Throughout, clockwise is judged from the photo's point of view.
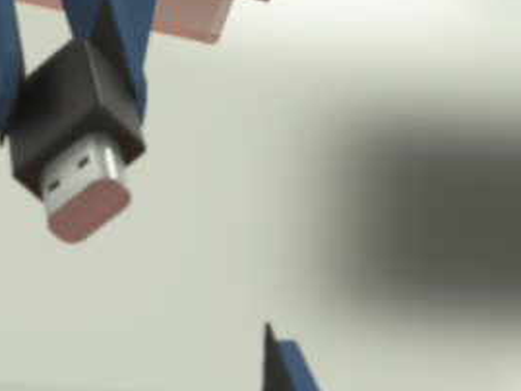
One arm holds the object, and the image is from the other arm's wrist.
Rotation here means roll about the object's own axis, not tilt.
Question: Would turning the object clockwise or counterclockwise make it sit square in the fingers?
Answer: Counterclockwise
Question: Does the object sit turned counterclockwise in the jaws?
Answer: No
